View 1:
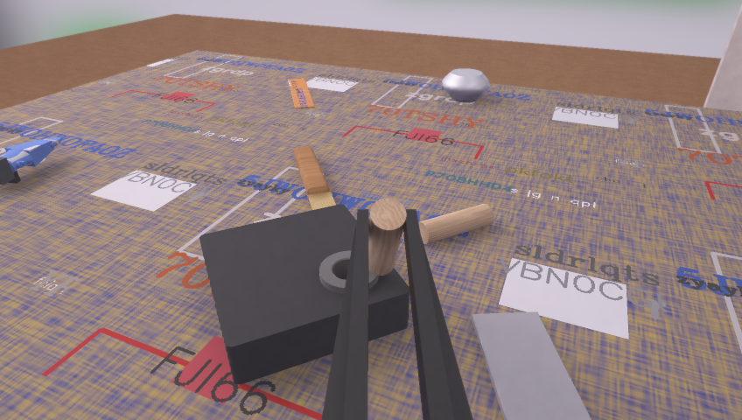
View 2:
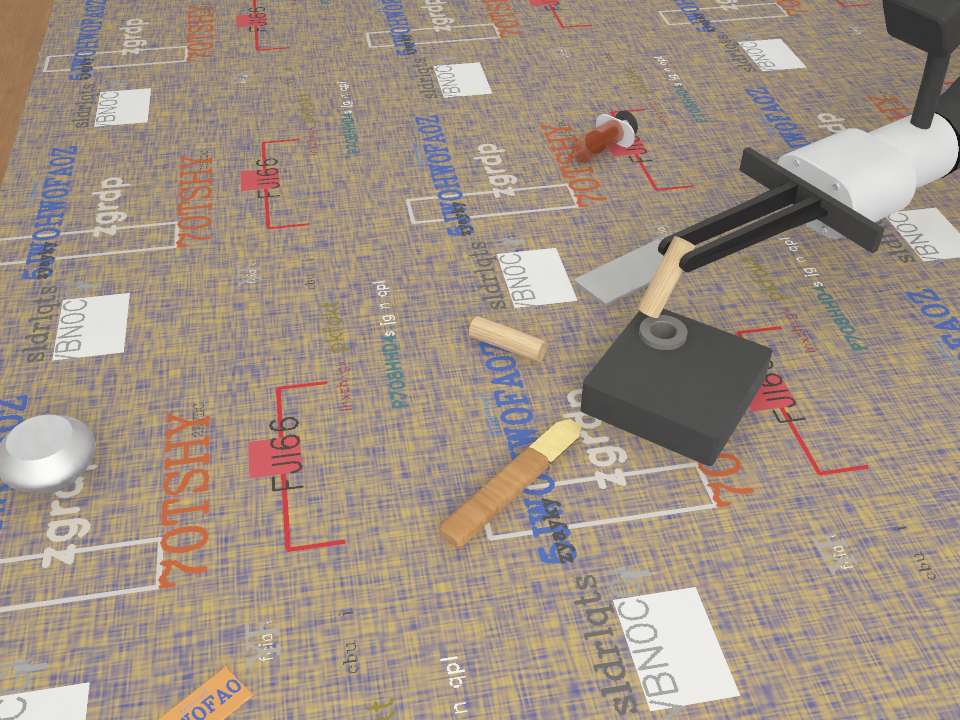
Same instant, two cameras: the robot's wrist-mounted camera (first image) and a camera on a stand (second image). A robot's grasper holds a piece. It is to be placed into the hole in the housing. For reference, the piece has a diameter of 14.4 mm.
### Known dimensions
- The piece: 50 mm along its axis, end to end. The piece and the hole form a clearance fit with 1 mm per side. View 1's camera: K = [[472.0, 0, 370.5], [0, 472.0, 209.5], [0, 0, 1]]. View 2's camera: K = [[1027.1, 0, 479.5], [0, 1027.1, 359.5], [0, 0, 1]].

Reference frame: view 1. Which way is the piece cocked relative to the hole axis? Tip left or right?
left
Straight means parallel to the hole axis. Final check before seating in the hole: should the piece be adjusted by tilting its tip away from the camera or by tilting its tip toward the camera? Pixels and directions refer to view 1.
It should be adjusted by tilting its tip 30.5° toward the camera.
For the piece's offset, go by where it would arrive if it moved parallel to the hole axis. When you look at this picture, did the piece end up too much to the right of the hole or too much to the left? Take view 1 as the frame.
right
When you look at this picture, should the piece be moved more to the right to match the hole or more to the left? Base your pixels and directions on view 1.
left
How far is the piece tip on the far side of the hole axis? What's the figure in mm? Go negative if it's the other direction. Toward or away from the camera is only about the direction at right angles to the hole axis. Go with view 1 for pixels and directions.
+0.2
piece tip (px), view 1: (380, 261)
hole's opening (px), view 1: (349, 268)
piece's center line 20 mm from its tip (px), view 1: (383, 244)
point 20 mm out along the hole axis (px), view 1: (348, 234)
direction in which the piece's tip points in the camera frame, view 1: [-0.05, 0.48, 0.88]
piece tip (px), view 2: (647, 312)
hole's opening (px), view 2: (663, 329)
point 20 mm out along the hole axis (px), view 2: (667, 304)
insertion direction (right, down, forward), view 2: [-0.01, 0.74, 0.67]
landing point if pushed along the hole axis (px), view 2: (647, 317)
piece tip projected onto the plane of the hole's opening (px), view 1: (380, 267)
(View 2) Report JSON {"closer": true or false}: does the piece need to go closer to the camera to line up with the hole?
{"closer": true}
